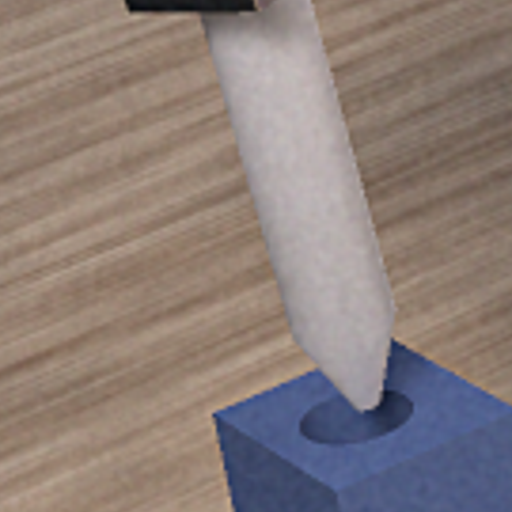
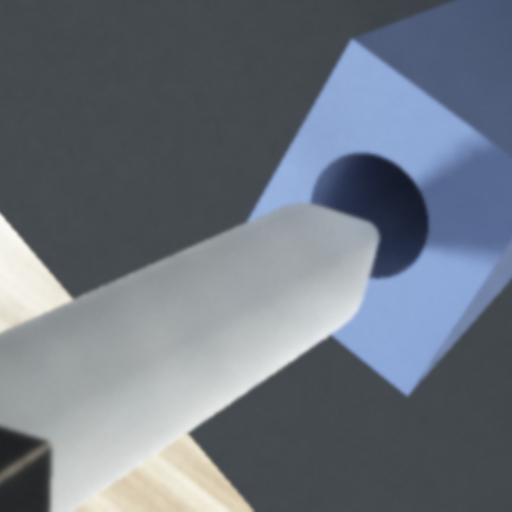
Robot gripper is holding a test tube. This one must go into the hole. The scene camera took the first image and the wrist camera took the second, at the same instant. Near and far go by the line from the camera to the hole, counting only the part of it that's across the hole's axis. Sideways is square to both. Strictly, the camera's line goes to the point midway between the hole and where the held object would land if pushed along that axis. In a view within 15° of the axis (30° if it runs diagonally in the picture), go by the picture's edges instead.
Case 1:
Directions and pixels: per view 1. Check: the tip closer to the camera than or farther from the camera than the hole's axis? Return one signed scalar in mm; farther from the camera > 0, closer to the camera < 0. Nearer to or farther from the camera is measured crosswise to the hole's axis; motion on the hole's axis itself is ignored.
-1
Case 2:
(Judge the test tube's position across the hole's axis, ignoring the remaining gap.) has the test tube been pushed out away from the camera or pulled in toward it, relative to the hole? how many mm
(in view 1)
pulled in toward the camera, 1 mm
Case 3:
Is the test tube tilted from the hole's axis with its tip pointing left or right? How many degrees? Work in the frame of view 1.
4 degrees right
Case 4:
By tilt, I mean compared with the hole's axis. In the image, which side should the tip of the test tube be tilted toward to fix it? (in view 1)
Left
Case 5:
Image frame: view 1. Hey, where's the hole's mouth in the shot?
(356, 416)
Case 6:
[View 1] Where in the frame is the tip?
(367, 404)
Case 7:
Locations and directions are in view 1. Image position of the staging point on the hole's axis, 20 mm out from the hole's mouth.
(333, 297)
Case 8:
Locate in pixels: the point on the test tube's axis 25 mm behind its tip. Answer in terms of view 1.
(325, 256)
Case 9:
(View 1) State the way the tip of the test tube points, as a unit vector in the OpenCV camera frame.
[0.17, 0.90, 0.39]
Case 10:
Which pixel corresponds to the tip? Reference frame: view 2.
(365, 235)
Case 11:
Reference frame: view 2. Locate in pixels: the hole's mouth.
(368, 216)
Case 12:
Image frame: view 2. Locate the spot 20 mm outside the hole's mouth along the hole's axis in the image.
(289, 272)
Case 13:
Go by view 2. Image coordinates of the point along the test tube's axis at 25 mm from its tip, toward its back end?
(254, 298)
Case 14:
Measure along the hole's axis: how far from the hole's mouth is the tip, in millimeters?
2 mm
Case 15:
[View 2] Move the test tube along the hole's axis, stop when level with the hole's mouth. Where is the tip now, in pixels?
(372, 230)
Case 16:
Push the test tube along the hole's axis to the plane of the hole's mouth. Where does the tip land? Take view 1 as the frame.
(369, 415)
